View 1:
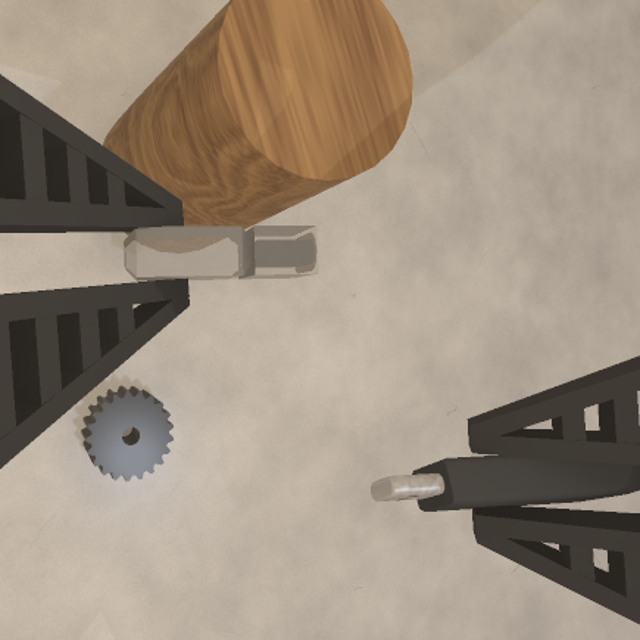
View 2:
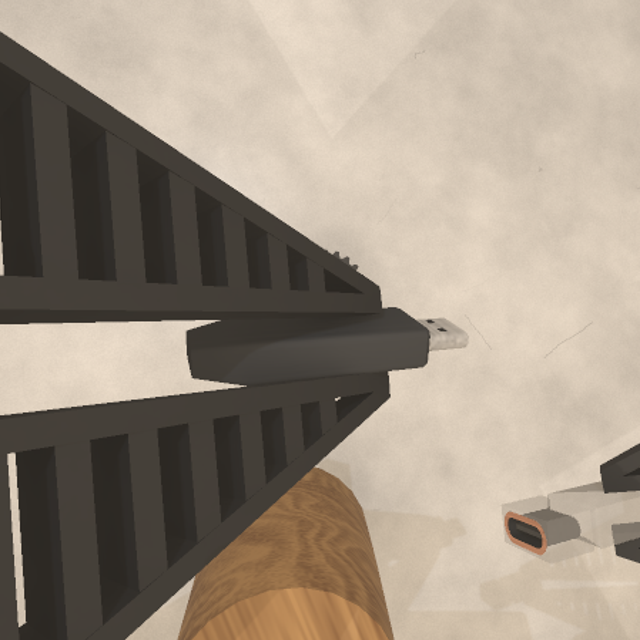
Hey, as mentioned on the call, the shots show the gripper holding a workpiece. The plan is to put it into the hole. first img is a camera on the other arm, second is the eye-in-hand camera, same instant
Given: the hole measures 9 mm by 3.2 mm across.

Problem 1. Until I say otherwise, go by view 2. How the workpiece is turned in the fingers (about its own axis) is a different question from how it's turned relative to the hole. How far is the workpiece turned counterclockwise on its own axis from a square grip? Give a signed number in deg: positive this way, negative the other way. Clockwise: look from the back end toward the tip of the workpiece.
-24

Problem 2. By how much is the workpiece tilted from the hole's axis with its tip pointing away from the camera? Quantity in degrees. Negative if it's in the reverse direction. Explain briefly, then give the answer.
If it were straight, the workpiece would be seen about 61° from end-on
It's seen about 61° from end-on
Its back end leans 61 - 61 = 0°
Answer: 0

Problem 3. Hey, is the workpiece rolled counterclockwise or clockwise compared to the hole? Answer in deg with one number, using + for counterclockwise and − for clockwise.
-24

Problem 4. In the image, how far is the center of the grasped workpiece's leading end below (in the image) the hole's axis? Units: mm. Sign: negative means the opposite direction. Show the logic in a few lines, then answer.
Tip at [455, 332], hole at [524, 532]
Gap along the axis ≈ 9.0 mm
Pushed straight in, it lands at [506, 328]
Its miss has a component of 204.5 px up in the image
Scale that way ≈ 6.65 px/mm
Offset = 204.5 / 6.65 = 30.8 mm
Answer: -30.8
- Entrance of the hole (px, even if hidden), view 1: [304, 253]
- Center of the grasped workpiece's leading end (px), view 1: [380, 489]
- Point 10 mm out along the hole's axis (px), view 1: [374, 252]
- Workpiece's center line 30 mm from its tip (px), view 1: [590, 476]
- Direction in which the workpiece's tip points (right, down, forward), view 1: [-0.99, 0.02, -0.10]
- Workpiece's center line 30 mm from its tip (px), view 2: [244, 349]
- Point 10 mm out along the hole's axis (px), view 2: [467, 547]
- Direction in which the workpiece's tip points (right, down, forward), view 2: [0.90, -0.07, 0.43]
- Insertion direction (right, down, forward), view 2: [0.91, -0.07, 0.42]
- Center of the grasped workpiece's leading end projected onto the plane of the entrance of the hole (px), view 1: [314, 493]

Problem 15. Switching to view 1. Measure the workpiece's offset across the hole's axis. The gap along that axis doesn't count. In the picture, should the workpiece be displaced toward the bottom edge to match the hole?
No
